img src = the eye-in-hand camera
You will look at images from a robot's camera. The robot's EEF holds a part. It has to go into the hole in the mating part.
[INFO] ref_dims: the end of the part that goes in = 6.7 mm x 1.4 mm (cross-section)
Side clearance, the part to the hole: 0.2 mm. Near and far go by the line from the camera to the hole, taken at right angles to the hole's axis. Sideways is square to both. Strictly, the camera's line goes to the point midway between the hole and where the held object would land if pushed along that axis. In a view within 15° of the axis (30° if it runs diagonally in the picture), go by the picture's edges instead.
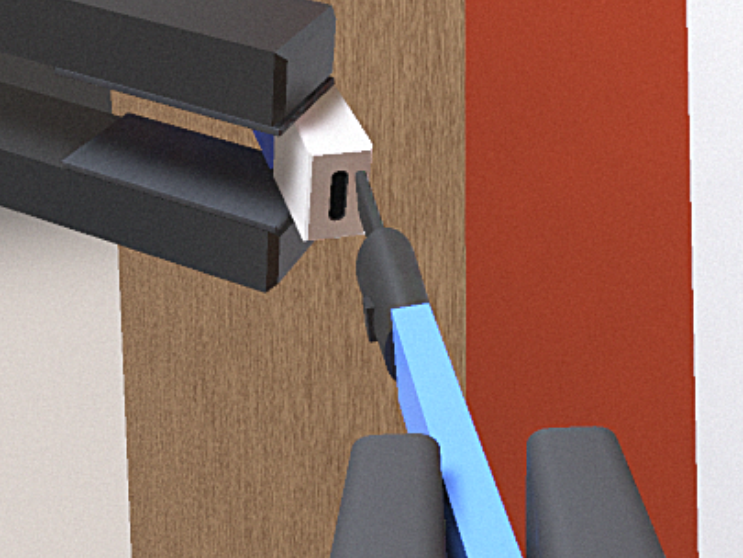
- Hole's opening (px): (338, 195)
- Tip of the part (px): (361, 192)
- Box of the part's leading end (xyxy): [354, 169, 369, 214]
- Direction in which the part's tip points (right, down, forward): [-0.15, -0.54, 0.83]
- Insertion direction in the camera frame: [-0.28, -0.54, 0.80]
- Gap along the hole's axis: 4.6 mm
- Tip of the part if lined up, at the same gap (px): (348, 215)
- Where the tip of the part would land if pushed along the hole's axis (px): (351, 173)
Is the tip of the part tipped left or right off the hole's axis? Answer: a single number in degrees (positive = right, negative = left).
7
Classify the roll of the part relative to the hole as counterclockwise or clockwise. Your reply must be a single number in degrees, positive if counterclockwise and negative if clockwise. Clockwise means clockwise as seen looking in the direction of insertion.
9
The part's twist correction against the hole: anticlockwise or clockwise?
The twist correction is clockwise.
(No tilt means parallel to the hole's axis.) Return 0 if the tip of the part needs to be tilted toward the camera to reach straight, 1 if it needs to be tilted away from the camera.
0
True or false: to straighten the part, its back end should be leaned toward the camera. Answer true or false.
false
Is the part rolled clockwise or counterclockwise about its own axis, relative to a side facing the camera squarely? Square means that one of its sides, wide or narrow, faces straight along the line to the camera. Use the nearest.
Clockwise
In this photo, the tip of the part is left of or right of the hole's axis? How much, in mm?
Right, 2.8 mm
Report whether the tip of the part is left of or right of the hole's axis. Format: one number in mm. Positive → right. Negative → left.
2.8
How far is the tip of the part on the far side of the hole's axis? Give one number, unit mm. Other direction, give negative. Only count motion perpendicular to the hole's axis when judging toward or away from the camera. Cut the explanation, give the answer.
-2.1
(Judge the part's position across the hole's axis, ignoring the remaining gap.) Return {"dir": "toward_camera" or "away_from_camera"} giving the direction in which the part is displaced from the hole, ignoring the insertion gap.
{"dir": "toward_camera"}
